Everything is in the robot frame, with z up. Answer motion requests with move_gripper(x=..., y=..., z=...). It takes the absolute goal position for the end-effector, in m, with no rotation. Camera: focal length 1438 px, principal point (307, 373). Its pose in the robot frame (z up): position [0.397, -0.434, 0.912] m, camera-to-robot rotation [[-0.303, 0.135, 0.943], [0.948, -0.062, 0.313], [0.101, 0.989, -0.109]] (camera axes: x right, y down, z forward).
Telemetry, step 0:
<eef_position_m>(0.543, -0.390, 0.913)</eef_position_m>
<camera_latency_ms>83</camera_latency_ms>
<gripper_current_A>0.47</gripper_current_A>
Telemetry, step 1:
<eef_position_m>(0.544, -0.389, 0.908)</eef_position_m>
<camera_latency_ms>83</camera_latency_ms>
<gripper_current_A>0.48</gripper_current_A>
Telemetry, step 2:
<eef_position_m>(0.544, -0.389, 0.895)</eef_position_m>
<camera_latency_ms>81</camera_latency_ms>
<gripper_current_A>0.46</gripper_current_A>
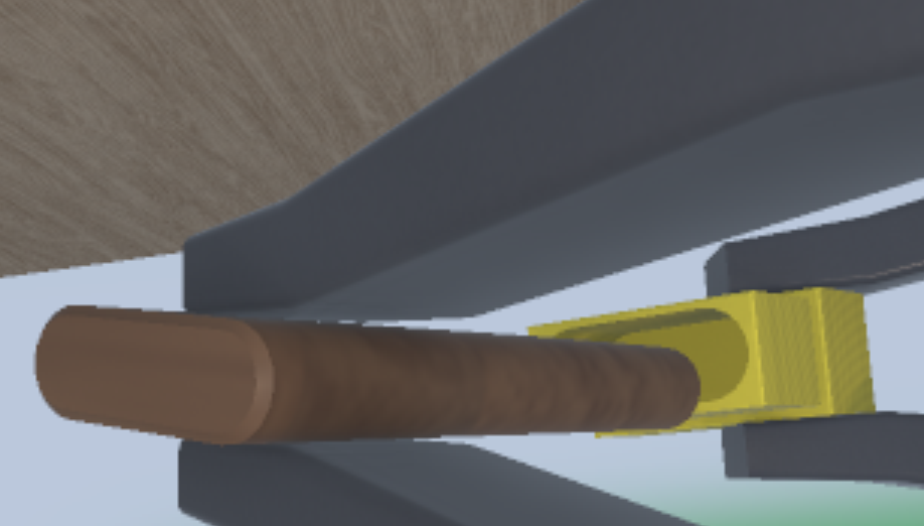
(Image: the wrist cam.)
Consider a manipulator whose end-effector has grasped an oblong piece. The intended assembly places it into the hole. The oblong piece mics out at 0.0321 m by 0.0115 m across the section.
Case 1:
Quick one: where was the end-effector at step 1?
(0.544, -0.389, 0.908)

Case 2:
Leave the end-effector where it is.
move_gripper(x=0.544, y=-0.389, z=0.895)

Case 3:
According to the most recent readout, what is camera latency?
81 ms

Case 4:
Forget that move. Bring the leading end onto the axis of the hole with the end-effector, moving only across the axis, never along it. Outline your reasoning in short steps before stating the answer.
Now at (0.544, -0.389, 0.895)
Move by (-0.003, 0.002, -0.002)
x: 0.544 - 0.003 = 0.541
y: -0.389 + 0.002 = -0.387
z: 0.895 - 0.002 = 0.893
So: move_gripper(x=0.541, y=-0.387, z=0.893)
